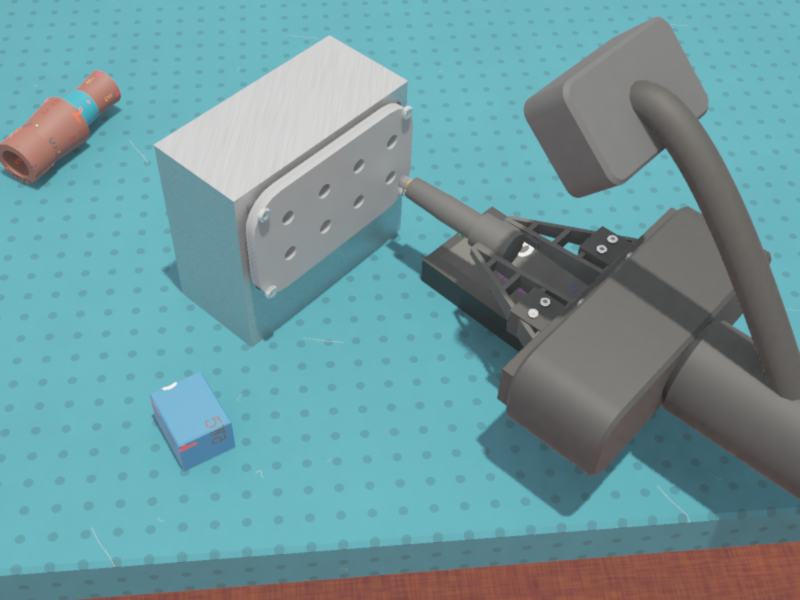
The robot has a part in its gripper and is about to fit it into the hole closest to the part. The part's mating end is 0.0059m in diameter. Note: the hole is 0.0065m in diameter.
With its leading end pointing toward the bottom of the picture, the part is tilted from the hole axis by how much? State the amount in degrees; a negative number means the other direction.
+0.3
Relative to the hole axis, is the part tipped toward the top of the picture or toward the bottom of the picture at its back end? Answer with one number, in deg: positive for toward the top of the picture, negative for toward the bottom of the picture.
+0.3
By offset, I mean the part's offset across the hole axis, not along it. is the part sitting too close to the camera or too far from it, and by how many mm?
too far from the camera, 2.6 mm
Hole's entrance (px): [390, 177]
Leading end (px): [401, 180]
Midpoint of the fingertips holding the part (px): [489, 234]
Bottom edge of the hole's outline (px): [387, 183]
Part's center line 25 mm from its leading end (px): [444, 207]
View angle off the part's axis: 63.1°
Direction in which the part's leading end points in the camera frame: [-0.76, -0.52, 0.40]
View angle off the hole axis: 61.9°
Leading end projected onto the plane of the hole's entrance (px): [394, 176]
